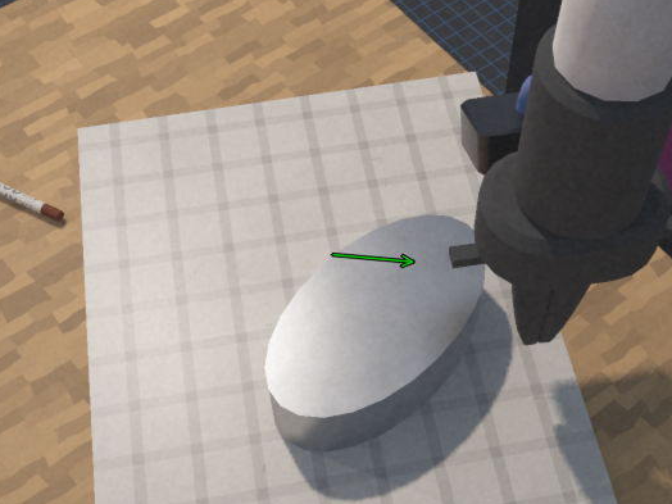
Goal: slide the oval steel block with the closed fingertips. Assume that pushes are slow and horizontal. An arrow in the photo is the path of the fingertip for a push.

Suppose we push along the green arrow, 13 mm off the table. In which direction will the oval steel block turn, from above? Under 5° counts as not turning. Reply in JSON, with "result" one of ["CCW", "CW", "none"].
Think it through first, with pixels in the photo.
The push goes from (332, 254) to (412, 261).
In the photo, it goes mostly right.
The center of mass is at (378, 329). Projected to the push's height, it's at (378, 338).
The push's line passes above the center of mass.
Pushing right, above the center of mass, turns it clockwise.
Answer: {"result": "CW"}
